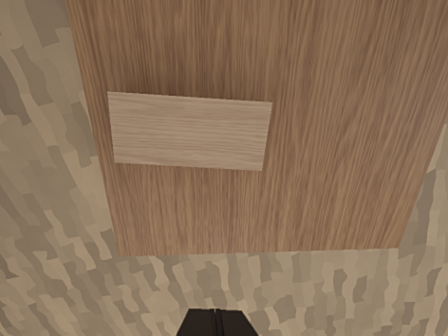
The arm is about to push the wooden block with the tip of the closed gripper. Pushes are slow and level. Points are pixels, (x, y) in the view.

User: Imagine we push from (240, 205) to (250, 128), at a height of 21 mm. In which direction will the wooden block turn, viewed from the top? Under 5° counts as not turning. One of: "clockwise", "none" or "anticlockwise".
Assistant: anticlockwise
